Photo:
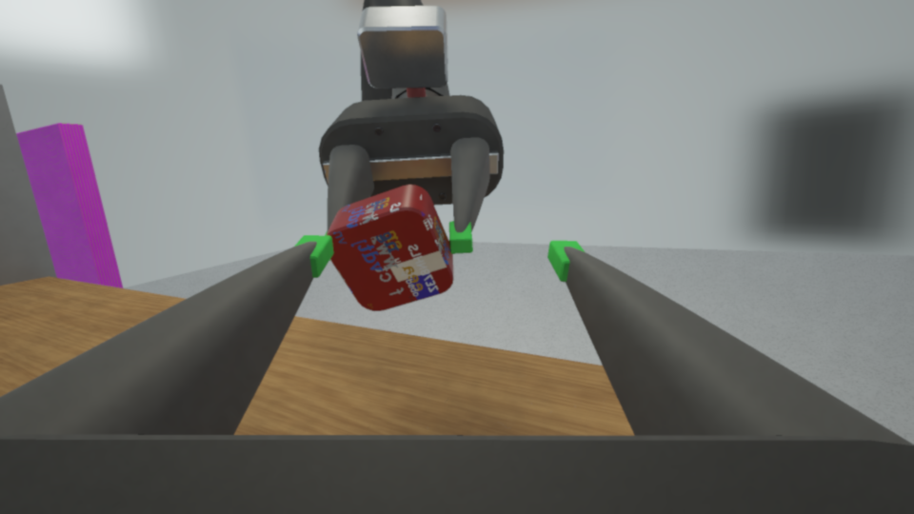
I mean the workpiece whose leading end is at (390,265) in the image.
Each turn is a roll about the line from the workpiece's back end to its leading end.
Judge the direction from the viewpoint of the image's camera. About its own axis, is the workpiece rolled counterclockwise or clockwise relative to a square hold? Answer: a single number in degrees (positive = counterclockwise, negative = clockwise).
16

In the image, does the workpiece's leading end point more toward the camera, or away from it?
Toward

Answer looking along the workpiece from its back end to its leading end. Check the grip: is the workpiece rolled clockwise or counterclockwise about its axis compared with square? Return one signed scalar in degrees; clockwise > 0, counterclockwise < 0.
16

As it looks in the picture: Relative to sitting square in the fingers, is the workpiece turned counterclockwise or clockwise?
Counterclockwise
